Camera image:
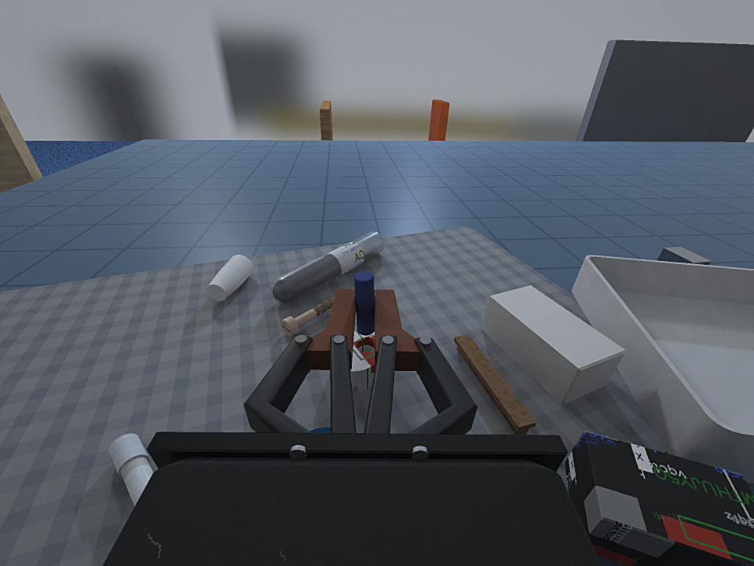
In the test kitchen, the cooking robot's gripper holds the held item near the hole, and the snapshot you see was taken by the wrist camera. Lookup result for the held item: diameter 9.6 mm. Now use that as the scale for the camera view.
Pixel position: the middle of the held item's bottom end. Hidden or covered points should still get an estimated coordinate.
[366, 329]
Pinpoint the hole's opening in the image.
[366, 344]
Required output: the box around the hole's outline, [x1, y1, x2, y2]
[356, 338, 375, 351]
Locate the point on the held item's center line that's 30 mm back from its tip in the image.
[364, 282]
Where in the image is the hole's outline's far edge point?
[366, 338]
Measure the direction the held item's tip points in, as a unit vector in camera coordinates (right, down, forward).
[0.02, 0.83, 0.56]
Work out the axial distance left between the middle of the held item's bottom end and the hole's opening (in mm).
10.5 mm
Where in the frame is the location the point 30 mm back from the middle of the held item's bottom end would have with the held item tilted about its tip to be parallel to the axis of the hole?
[366, 281]
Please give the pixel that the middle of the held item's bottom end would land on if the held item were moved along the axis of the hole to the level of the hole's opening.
[366, 344]
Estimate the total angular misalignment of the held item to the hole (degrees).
2°
